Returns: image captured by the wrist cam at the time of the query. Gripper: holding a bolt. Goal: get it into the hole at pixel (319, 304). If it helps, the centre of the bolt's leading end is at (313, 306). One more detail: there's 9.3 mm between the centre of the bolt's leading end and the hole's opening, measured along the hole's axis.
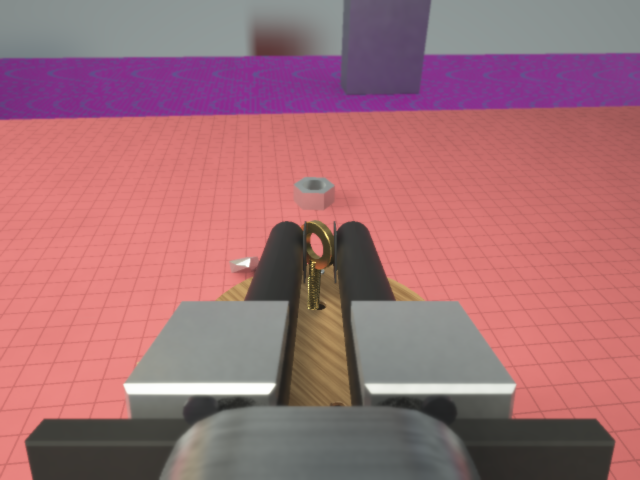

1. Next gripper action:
Swing the bolt's upper end 2° left and 7° towards the camera, pivoting on its tip. Move the bolt 2.7 mm right and 12.2 mm away from the camera. Then guide it straight in.
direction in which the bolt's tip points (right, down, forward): [-0.05, 0.90, 0.44]
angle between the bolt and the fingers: 80°
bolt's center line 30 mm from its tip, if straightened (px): (313, 246)
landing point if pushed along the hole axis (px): (312, 323)
